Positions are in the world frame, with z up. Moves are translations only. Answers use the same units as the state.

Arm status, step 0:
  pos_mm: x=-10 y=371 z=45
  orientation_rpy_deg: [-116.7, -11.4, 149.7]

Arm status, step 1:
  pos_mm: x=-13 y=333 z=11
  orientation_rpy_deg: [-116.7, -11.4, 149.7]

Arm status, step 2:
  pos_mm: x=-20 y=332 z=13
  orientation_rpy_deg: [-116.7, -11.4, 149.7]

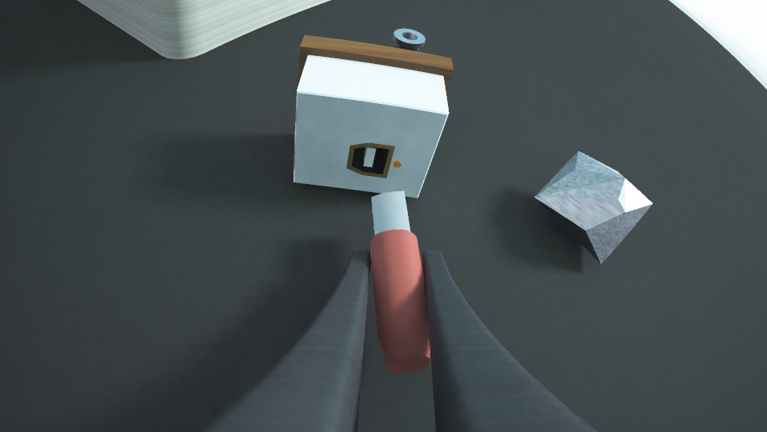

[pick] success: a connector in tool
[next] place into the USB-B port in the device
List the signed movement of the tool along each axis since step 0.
x=-10 y=-39 z=-32
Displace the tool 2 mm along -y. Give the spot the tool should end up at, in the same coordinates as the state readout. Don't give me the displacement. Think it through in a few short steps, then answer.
Now at x=-20 y=332 z=13
Move by x=0 y=-2 z=0
x: -20 + 0 = -20
y: 332 - 2 = 330
z: 13 + 0 = 13
So: x=-20 y=330 z=13
